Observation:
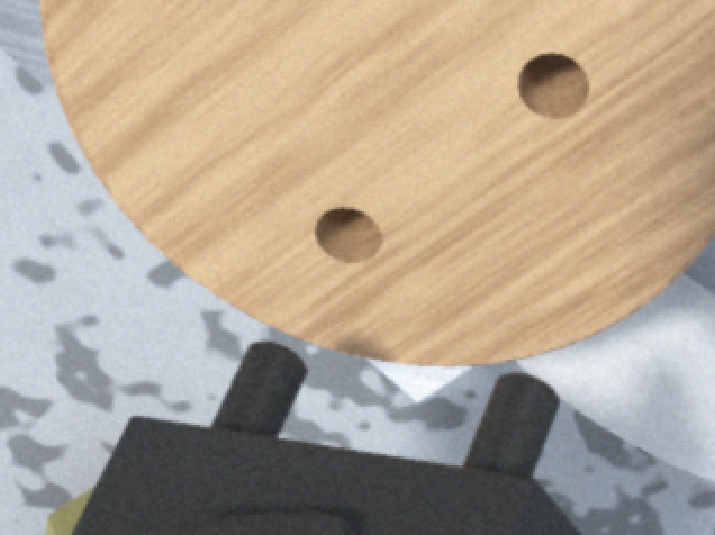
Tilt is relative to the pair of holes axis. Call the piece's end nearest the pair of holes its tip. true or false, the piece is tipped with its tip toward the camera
true
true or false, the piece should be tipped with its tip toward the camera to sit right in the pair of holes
false
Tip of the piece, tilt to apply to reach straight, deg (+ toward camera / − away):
-26.9°
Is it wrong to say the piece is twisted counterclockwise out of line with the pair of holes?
Yes
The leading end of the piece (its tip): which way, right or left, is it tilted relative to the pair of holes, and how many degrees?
Right, 13.0°
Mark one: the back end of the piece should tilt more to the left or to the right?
right
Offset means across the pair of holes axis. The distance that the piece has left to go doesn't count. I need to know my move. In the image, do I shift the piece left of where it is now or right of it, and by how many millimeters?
Right of it, 1 mm
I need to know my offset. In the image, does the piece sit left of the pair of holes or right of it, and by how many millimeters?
Left of it, 1 mm
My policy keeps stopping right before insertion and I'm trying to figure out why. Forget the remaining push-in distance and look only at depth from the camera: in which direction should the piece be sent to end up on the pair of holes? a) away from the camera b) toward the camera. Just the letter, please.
b
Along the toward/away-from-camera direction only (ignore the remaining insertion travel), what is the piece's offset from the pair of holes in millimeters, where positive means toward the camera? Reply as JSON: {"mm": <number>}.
{"mm": -8}
